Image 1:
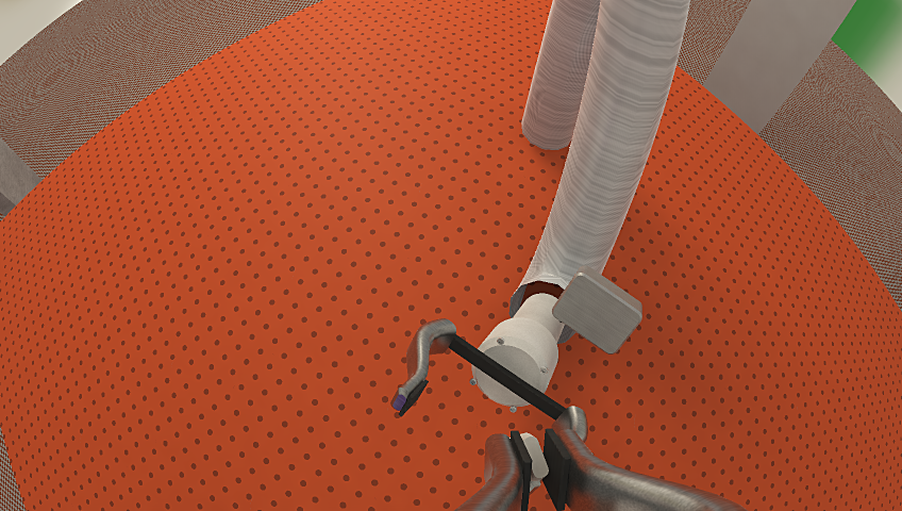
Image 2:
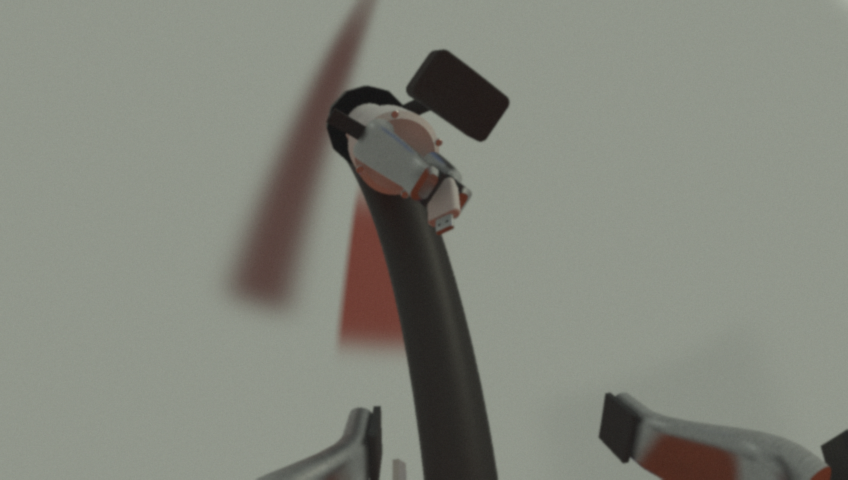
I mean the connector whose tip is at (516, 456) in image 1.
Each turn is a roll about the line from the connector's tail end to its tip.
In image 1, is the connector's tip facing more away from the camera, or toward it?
away

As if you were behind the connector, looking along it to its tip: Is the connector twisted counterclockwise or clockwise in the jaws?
counterclockwise

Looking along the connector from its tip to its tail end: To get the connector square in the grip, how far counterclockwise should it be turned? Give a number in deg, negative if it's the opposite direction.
17.9
